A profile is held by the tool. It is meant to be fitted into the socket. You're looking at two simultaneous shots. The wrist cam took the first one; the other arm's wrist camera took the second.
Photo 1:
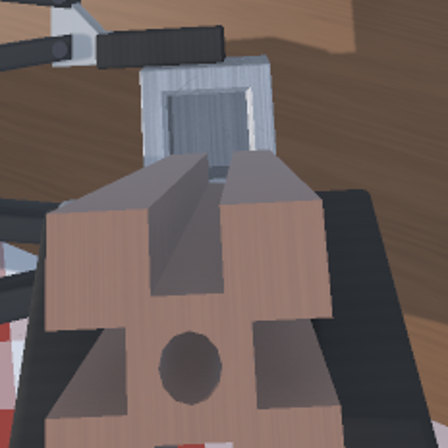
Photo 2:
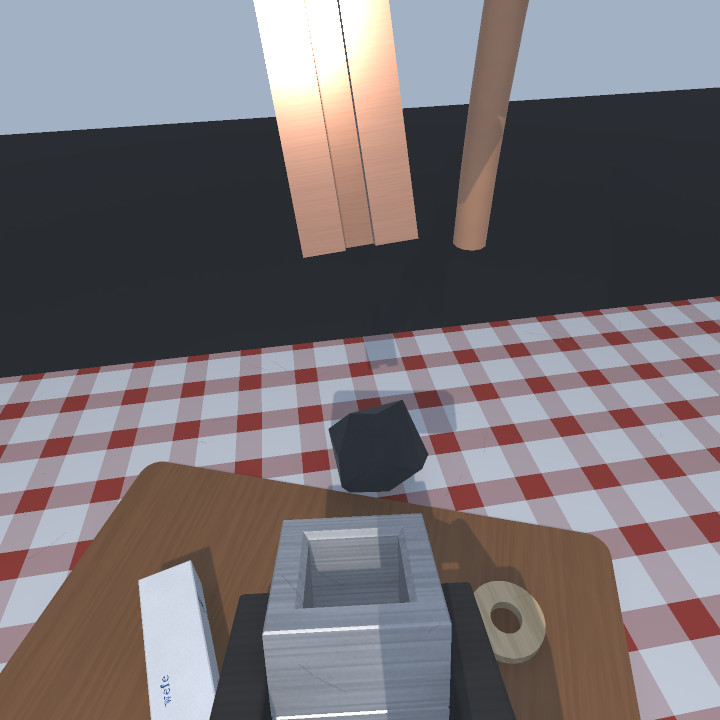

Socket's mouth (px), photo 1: [208, 136]
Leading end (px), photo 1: [223, 206]
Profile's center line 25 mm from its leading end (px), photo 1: [221, 218]
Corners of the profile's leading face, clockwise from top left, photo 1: [171, 154], [269, 149], [277, 260], [175, 265]
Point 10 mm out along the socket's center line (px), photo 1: [207, 142]
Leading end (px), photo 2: [358, 244]
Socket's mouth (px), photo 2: [354, 563]
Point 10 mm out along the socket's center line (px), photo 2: [353, 524]
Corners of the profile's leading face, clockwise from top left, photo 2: [309, 248], [404, 232], [418, 238], [303, 257]
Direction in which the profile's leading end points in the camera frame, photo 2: [0.16, 0.94, 0.29]
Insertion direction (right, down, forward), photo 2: [0.03, 0.96, 0.29]
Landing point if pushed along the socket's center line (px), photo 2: [368, 549]
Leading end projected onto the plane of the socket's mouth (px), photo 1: [226, 149]
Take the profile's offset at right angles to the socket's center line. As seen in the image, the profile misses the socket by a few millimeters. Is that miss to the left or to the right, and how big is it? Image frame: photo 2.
To the right, 3.2 mm
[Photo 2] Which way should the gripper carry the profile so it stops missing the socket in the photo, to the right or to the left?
It should carry it to the left.
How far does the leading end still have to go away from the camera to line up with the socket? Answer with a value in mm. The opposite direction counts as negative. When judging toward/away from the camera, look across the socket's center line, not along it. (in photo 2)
-4.6
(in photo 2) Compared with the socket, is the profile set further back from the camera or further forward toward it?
Further back
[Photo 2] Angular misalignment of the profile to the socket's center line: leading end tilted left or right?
Right
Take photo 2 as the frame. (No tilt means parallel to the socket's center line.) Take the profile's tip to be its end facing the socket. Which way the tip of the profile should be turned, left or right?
It should be turned to the left.
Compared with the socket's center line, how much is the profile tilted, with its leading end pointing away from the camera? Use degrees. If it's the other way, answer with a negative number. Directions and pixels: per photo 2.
0
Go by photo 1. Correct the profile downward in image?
No
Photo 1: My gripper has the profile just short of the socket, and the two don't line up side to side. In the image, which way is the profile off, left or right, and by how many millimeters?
Right, 4.7 mm
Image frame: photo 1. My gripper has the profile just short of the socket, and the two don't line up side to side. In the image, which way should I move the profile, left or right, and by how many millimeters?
Left, 4.7 mm
